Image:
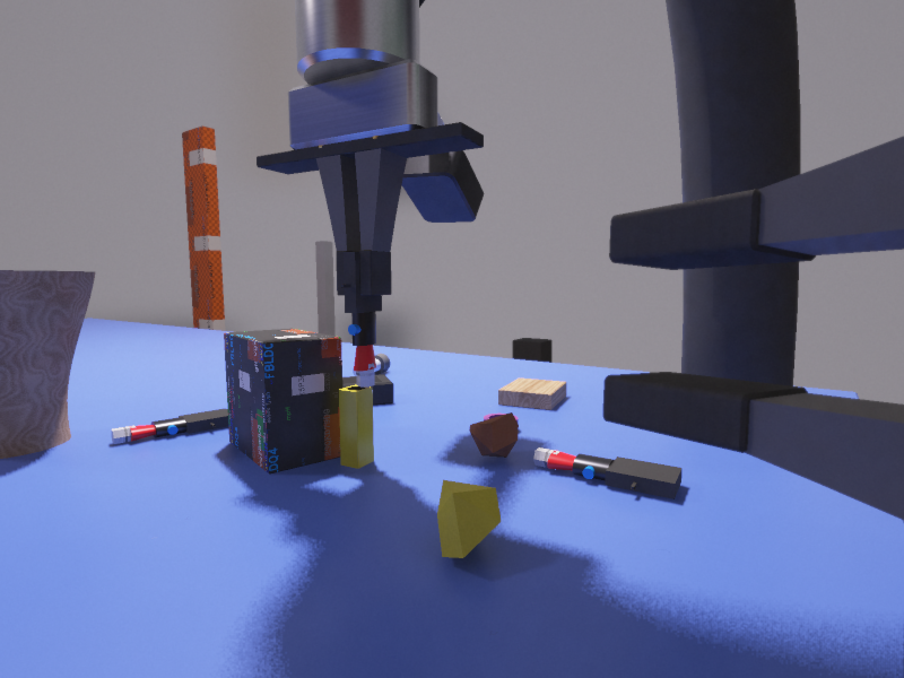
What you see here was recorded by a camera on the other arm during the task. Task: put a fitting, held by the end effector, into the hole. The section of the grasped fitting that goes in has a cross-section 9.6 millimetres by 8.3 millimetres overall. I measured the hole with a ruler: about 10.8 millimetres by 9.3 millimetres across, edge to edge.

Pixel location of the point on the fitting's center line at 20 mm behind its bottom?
[364, 348]

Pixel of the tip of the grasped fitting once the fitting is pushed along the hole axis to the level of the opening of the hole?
[365, 388]

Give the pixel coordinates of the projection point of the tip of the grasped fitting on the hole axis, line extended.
[355, 385]

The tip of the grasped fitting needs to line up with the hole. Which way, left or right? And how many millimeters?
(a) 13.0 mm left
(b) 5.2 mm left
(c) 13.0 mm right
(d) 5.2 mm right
b

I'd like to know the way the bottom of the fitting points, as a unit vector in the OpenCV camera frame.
[0.00, 0.99, 0.11]

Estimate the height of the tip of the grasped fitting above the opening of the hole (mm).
1.6 mm

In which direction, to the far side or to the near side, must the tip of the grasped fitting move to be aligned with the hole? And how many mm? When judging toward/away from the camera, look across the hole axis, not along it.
Unclear from this view: probably between 8.0 mm to the near side and 4.0 mm to the far side. I'd look again from closer, or from another side.

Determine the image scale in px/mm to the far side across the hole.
0.4

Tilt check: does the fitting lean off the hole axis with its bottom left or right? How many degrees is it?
0.0°

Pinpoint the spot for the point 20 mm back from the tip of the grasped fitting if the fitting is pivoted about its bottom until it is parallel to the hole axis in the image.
[364, 348]

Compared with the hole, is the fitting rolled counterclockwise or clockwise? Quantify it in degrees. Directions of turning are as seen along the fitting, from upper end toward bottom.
Hard to tell from this view: somewhere between 2.0° clockwise and 27.0° counterclockwise. A closer look or another angle would help.

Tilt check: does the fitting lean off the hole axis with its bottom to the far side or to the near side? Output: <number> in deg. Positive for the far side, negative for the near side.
0.0

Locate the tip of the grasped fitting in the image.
[365, 385]

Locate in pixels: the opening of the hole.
[355, 388]

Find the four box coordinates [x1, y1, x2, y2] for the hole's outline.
[346, 386, 365, 390]
